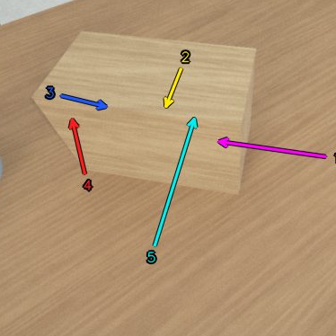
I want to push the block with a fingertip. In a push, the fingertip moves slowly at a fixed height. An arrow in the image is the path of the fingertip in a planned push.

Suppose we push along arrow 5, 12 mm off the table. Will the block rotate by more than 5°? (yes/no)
yes
